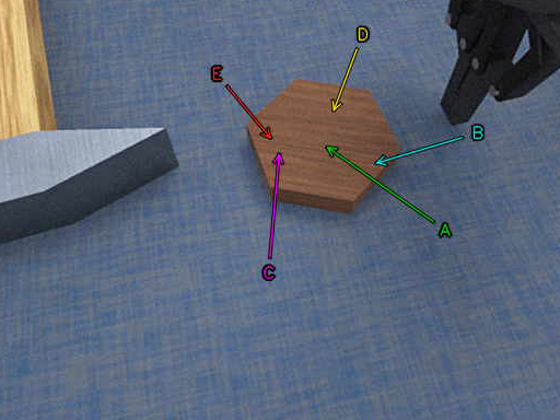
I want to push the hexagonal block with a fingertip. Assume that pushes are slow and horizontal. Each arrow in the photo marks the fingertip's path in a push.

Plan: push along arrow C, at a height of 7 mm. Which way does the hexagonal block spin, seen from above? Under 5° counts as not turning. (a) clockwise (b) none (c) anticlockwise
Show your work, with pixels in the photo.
The push goes from [269, 257] to [279, 154].
In the photo, it goes mostly up.
The center of mass is at [321, 143].
The push's line passes left of the center of mass.
Pushing up, left of the center of mass, turns it clockwise.
Answer: a
